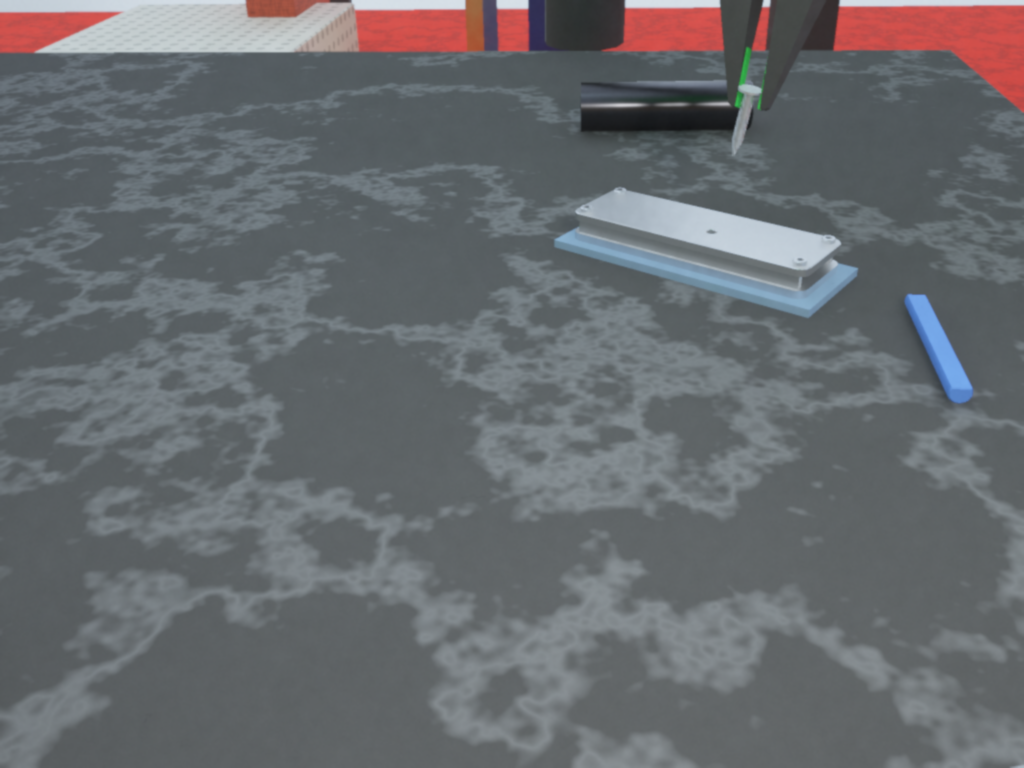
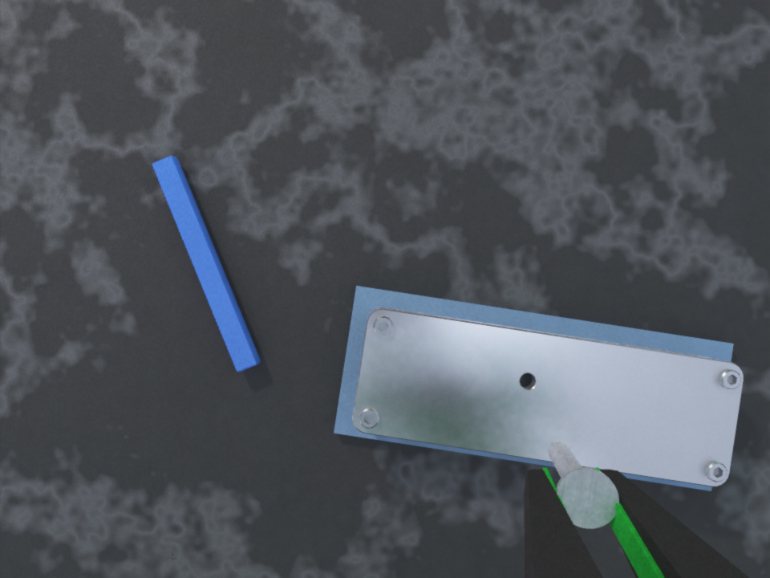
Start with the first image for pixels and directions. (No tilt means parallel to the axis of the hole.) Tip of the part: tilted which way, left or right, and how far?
9° to the left
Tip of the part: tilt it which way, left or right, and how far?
9° to the right
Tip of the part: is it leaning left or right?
Left.
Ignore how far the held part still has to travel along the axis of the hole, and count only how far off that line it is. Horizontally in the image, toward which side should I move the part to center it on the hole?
The left.
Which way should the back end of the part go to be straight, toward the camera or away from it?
Away from the camera, by 3°.
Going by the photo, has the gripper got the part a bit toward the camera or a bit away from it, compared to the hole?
A bit away from the camera, 6.2 mm.
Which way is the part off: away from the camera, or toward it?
away
